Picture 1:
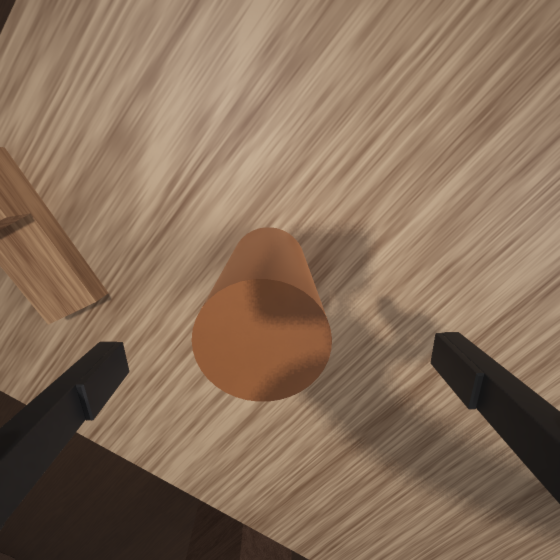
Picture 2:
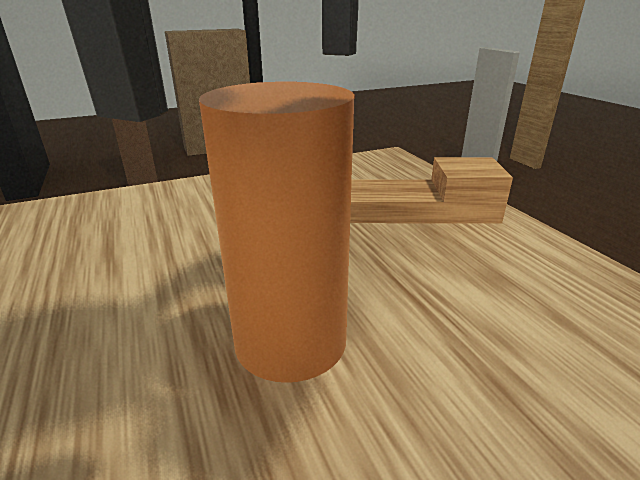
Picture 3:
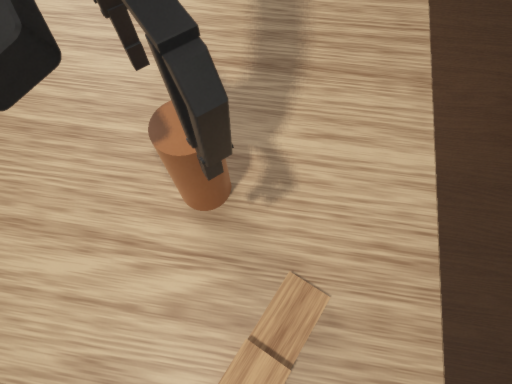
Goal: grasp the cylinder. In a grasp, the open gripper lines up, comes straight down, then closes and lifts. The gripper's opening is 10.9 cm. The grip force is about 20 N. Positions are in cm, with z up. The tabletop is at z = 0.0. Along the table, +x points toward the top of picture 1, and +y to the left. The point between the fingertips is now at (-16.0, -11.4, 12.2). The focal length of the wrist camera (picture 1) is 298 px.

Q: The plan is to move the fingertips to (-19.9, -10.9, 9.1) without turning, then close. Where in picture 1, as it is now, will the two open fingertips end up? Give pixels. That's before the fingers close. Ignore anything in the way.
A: (160, 389) and (379, 382)

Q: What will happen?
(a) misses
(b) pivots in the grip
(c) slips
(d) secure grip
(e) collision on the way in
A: a

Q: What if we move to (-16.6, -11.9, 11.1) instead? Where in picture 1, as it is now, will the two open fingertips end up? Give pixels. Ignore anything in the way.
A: (155, 355) and (428, 347)

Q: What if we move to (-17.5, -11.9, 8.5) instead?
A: (178, 341) and (400, 335)
